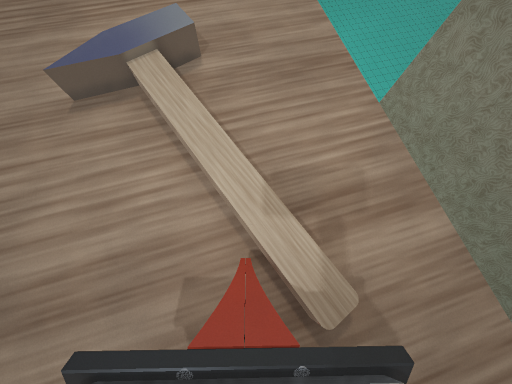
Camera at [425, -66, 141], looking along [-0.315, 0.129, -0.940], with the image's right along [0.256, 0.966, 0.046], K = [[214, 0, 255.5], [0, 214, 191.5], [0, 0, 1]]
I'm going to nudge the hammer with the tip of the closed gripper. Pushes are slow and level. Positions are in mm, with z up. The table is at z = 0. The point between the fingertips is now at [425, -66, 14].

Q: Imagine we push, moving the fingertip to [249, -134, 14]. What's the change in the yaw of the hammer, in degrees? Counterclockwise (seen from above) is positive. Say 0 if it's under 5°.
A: -23
